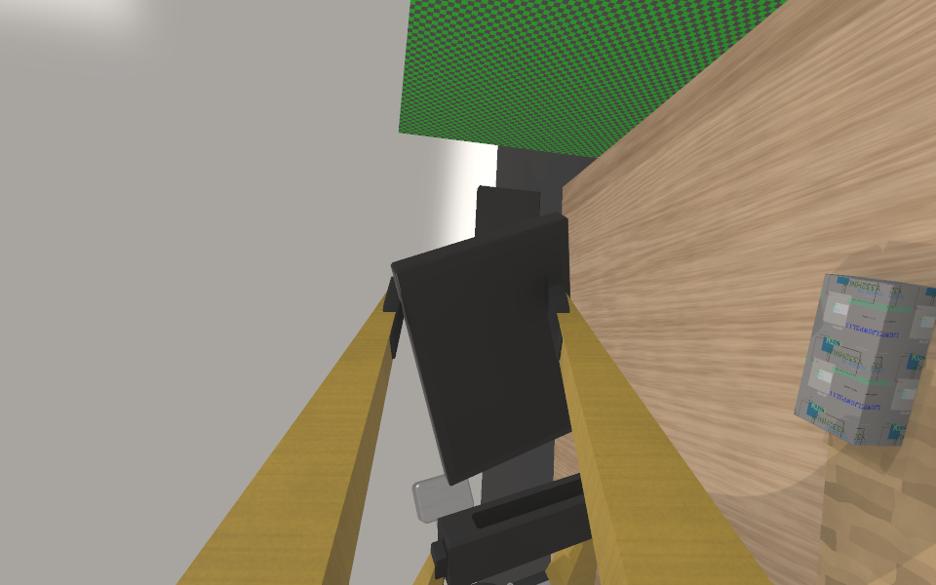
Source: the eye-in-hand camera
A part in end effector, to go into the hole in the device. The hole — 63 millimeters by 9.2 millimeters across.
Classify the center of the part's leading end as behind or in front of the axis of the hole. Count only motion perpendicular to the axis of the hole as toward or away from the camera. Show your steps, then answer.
Tip at [511, 451], hole at [532, 502]
Gap along the axis ≈ 41.5 mm
Pushed straight in, it lands at [507, 517]
Its miss has a component of 18.6 px toward the viewer
Scale that way ≈ 1.69 px/mm
Offset = 18.6 / 1.69 = 11.0 mm
=> In front
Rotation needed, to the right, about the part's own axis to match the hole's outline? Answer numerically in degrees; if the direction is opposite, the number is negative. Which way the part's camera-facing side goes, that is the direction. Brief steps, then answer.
Across its tip, its midline runs from [448, 479] to [569, 425]
Matched to the hole, that would run from [447, 479] to [570, 426]
So it's rolled about 1° to the right
=> -1
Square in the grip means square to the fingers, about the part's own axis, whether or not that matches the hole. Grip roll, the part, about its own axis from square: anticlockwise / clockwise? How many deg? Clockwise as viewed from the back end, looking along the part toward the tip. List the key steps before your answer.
Across its tip, its midline runs from [448, 479] to [569, 425]
Square in the fingers, that would run from [444, 457] to [579, 446]
So it's rolled about 24° anticlockwise
=> Anticlockwise, 24 degrees
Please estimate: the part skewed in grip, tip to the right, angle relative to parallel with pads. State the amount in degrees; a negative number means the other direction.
8
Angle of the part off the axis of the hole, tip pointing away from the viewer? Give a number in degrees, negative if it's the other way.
8
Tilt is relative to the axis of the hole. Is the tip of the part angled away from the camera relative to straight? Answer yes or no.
yes
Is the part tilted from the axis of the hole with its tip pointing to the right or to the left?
Right
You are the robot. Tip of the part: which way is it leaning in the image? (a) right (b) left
a
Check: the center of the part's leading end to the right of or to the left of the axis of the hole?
Left
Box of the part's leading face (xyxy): [445, 421, 573, 485]
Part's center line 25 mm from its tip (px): [505, 412]
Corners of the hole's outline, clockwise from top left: [470, 514], [581, 478], [591, 491], [477, 529]
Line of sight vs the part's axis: 39 degrees
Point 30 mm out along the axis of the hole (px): [536, 456]
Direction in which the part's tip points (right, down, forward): [0.14, 0.84, 0.53]
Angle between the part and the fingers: 92 degrees
